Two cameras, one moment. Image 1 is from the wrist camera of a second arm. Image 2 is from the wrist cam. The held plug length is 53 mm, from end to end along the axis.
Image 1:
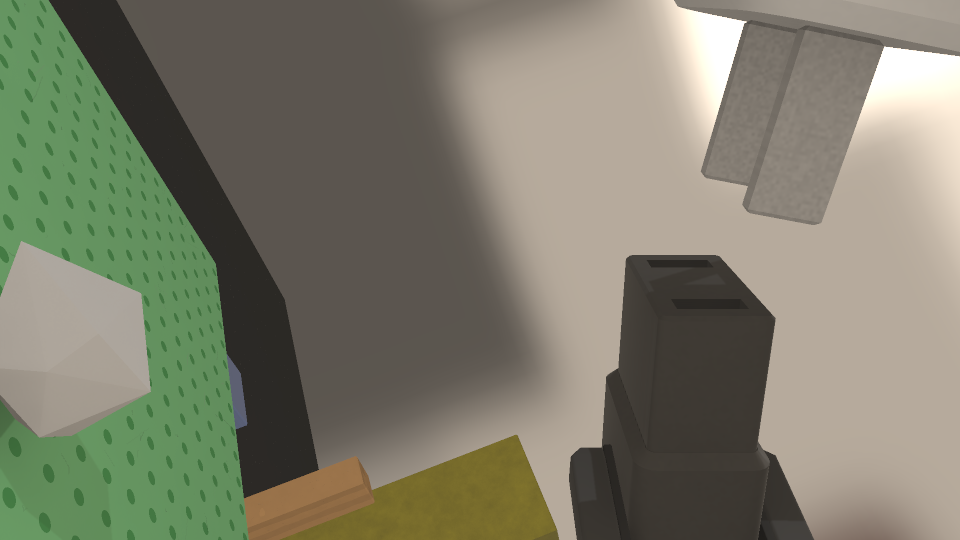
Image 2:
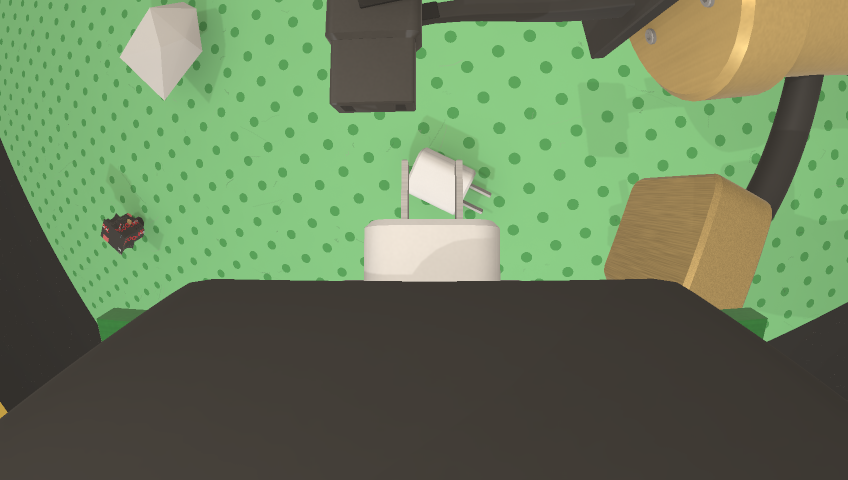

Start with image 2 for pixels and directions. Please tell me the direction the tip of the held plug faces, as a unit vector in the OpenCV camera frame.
[0.00, -1.00, 0.08]
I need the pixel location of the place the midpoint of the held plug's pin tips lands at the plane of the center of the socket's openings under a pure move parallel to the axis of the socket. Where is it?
[431, 106]
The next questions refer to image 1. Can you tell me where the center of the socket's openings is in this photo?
[693, 282]
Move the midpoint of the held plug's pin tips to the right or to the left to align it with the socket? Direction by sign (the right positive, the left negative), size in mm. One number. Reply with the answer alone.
-4.9
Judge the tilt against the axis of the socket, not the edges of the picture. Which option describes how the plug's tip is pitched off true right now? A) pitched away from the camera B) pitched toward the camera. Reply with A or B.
B
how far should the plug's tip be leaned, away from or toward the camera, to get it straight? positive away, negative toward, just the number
+4°
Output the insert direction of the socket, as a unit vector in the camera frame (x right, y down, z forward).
[0.00, 0.94, 0.34]
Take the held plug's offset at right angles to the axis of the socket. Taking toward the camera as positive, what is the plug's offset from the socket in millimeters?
13.1 mm
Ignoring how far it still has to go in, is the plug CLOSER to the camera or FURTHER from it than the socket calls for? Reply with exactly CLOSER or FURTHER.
CLOSER
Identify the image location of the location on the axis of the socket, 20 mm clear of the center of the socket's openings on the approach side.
[711, 105]
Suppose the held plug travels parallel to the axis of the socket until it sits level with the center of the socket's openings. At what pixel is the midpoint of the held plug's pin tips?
[736, 334]
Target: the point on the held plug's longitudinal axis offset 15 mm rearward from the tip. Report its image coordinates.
[808, 29]
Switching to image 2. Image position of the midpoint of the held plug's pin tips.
[431, 162]
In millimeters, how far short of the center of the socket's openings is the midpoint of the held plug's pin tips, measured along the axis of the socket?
13.6 mm
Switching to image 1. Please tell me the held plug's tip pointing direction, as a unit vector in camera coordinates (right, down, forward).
[-0.19, 0.92, 0.33]
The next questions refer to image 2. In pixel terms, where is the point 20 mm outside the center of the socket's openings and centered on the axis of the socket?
[374, 189]
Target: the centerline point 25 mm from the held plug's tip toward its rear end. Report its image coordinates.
[432, 266]
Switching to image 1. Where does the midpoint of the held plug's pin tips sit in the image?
[754, 198]
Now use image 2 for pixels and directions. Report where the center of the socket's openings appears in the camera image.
[374, 108]
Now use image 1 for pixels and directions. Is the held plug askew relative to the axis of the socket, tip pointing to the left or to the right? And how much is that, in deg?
Left, 10 deg
